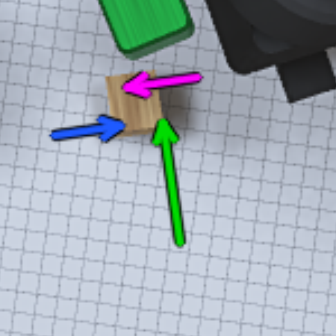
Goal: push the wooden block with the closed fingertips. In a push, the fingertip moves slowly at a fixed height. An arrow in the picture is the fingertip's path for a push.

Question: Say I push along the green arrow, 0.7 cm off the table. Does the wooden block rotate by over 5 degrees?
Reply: Yes.
